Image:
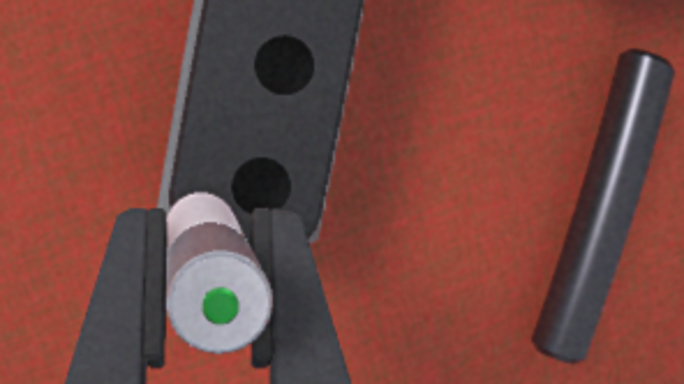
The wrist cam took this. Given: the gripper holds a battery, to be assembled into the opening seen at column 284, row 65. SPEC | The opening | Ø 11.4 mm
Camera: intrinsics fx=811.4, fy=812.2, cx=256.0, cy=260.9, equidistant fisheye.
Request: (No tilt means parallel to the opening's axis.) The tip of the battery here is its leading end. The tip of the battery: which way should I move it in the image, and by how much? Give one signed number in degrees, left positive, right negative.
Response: -3°
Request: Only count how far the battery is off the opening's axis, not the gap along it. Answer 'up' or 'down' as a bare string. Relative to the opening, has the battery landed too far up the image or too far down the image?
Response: down
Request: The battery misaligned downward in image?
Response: Yes
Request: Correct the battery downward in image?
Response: No
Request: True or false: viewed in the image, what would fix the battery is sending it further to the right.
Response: True
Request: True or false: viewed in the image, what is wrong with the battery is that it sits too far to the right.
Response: False
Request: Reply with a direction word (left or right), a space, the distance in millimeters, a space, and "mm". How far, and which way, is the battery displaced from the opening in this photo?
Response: left 15.5 mm
